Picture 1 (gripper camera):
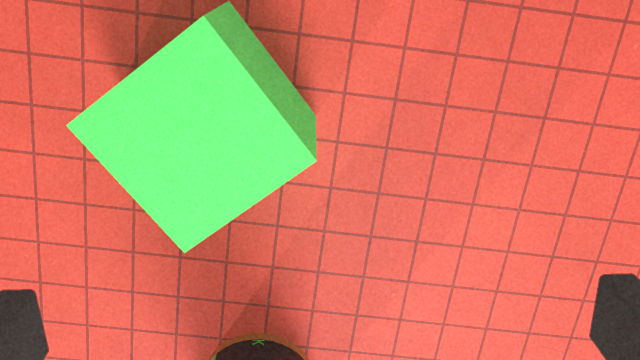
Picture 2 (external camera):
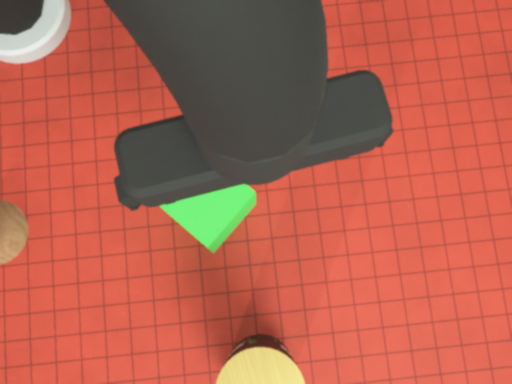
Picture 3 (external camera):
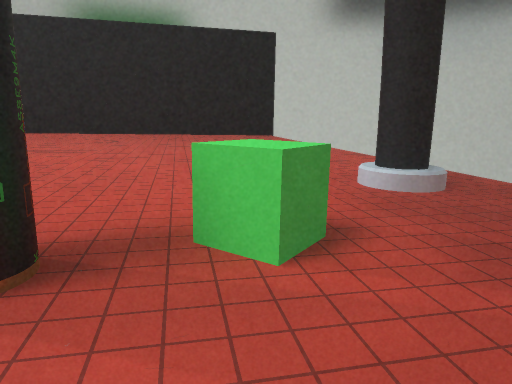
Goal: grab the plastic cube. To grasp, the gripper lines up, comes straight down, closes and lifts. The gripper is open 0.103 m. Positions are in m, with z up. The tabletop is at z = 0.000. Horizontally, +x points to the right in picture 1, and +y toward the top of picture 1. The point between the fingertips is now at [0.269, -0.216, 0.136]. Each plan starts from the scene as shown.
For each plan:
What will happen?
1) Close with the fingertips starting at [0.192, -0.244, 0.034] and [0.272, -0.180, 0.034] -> It's held firmly, and lifts cleanly.
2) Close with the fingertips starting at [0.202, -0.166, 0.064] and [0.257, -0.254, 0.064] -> The fingers miss it, and close on air.
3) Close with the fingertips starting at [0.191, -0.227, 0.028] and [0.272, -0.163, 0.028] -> It's held firmly, and lifts cleanly.
